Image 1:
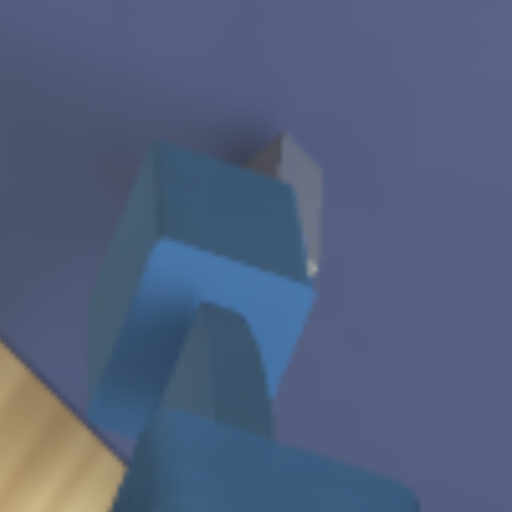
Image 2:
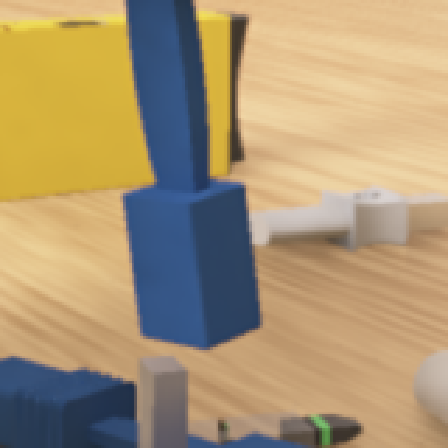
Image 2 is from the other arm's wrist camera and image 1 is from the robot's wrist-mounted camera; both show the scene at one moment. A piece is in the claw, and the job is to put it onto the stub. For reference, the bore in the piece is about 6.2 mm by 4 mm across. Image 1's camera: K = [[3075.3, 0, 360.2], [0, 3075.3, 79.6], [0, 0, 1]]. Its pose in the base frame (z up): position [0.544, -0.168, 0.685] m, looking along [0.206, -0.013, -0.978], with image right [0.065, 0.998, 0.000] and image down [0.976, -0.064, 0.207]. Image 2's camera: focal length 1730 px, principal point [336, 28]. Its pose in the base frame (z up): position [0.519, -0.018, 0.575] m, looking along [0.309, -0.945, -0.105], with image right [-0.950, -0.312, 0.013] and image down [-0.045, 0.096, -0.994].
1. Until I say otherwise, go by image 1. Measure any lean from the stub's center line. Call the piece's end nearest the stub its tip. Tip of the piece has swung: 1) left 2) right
1
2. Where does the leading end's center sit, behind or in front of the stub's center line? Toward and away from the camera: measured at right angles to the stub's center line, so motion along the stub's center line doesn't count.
in front
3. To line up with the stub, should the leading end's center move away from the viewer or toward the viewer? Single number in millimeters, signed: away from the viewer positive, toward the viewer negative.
2.1
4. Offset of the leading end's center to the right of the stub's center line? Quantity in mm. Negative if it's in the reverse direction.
-3.9
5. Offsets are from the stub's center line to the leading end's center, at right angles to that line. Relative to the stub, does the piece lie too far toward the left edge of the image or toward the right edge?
It lies too far toward the left edge.
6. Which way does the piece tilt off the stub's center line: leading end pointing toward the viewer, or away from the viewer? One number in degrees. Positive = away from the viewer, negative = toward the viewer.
-5
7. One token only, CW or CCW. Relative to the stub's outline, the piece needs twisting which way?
CW
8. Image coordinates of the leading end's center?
[191, 246]
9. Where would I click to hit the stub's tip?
[258, 280]
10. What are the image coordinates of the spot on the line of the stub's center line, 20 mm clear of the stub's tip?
[245, 390]
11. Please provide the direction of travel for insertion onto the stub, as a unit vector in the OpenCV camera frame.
[0.00, -0.21, 0.98]
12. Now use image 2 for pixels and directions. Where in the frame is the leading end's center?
[201, 332]
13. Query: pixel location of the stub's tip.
[162, 364]
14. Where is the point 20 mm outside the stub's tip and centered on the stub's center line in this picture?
[163, 172]
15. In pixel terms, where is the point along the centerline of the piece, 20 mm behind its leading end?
[177, 145]
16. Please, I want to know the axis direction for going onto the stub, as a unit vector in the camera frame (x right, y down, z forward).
[-0.01, 0.99, 0.11]
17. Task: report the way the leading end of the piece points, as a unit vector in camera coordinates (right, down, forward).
[0.11, 0.98, 0.14]
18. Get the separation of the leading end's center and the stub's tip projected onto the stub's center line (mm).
2.8
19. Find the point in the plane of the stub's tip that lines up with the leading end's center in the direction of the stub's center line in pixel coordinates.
[201, 358]
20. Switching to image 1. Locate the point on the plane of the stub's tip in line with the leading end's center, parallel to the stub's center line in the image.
[194, 233]
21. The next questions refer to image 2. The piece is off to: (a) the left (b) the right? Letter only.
b
